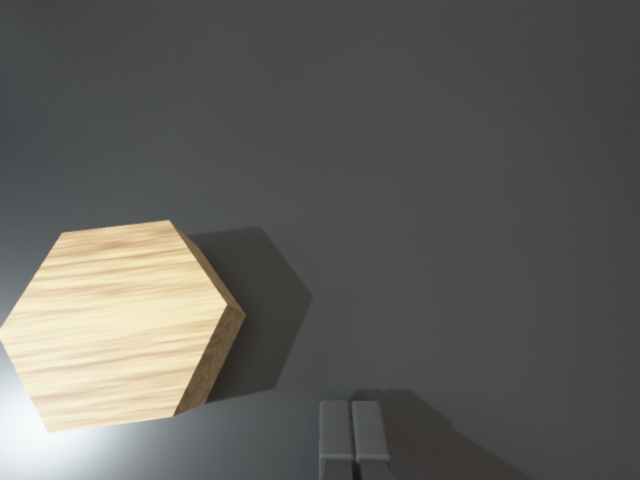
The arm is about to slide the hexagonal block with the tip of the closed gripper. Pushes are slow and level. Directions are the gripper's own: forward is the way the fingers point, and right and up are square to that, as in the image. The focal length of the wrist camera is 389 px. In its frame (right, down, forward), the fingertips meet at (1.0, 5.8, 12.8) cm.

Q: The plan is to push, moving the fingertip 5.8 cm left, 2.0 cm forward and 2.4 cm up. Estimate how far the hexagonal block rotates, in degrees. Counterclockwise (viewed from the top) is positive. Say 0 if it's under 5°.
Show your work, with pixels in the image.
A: The push goes from (349, 417) to (184, 319).
In the image, it goes mostly left.
The center of mass is at (137, 323). Projected to the push's height, it's at (144, 324).
The push's line passes above the center of mass.
Pushing left, above the center of mass, turns it counterclockwise.
Answer: 16

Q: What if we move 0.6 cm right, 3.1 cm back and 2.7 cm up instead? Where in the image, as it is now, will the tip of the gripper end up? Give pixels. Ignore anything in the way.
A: (388, 435)

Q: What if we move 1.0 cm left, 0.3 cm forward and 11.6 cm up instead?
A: (323, 16)

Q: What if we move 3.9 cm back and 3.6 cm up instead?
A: (369, 438)

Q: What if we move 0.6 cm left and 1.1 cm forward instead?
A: (330, 392)
